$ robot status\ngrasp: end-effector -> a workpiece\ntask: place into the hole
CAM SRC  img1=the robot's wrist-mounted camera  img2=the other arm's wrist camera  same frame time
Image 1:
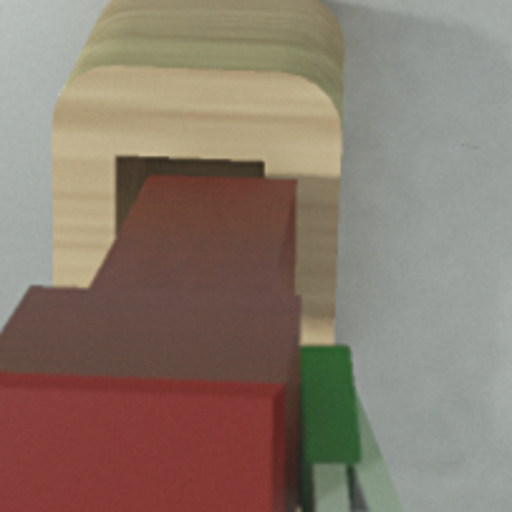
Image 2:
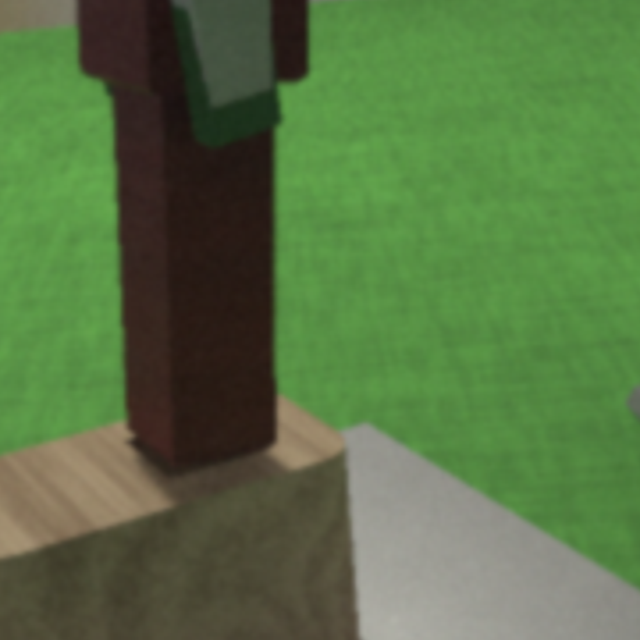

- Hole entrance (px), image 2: (197, 444)
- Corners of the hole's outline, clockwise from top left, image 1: (114, 154), (264, 160), (261, 299), (114, 293)
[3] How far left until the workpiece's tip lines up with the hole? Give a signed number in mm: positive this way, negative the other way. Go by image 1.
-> 4.7
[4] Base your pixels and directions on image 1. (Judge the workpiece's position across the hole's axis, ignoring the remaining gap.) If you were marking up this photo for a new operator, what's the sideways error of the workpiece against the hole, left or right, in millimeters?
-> Right, 4.7 mm
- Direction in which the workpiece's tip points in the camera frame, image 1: [0.09, -0.21, 0.97]
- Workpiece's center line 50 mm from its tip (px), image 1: (175, 387)
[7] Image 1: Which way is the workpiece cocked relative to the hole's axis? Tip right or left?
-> Right
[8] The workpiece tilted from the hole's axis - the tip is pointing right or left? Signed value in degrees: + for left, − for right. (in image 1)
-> -2
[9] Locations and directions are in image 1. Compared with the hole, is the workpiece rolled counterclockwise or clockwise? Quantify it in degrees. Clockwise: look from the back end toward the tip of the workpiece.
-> Counterclockwise, 1°
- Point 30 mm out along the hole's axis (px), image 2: (176, 272)
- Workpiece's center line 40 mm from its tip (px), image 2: (194, 196)
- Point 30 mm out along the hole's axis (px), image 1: (164, 328)
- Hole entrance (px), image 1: (188, 228)
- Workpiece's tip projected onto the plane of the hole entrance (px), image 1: (224, 238)
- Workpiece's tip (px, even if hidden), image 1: (223, 246)
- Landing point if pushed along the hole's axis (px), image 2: (202, 455)
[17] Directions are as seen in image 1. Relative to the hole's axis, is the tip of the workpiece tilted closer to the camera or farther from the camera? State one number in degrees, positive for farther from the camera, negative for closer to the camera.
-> 6
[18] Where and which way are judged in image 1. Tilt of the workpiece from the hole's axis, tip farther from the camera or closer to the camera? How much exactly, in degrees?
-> Farther, 6°
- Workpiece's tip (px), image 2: (200, 440)
